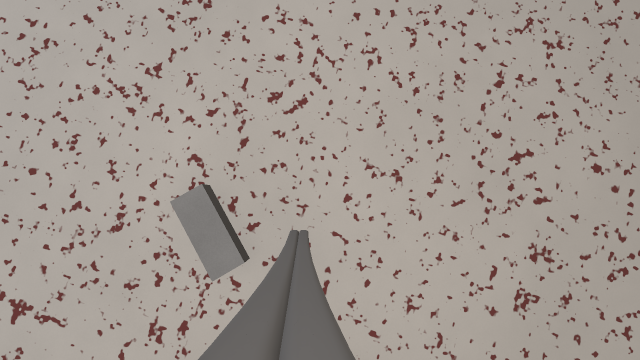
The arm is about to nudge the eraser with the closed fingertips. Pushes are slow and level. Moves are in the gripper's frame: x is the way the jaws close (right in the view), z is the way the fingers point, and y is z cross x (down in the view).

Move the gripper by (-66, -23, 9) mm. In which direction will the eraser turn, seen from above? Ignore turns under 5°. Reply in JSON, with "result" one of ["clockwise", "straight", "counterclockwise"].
{"result": "counterclockwise"}
